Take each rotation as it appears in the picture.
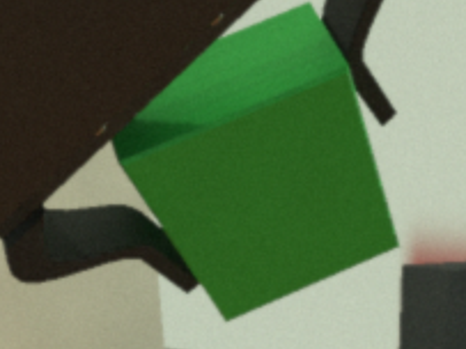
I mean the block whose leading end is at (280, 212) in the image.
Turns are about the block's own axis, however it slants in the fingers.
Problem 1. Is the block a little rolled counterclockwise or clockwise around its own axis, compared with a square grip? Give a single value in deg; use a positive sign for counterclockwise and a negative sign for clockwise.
-17

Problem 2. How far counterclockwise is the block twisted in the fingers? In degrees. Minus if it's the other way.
-17

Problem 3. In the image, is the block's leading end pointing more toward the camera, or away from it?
toward
